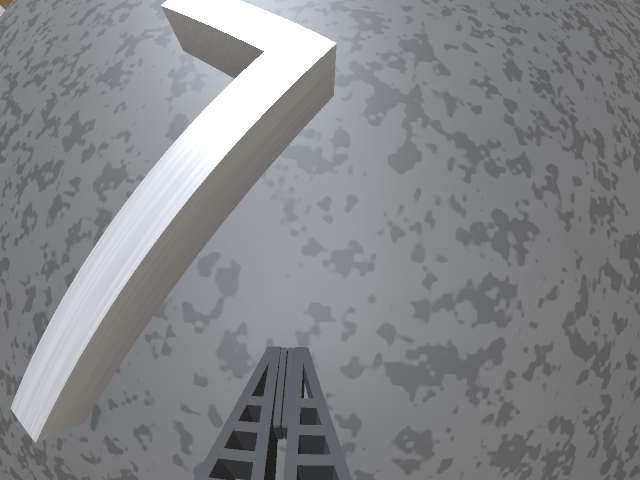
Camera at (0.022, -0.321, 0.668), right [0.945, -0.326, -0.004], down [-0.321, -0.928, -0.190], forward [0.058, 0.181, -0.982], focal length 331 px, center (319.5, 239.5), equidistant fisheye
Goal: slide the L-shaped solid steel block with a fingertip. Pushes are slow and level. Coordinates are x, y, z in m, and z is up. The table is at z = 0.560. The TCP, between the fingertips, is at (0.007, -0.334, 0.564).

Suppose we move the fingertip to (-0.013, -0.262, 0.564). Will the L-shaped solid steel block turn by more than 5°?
No.
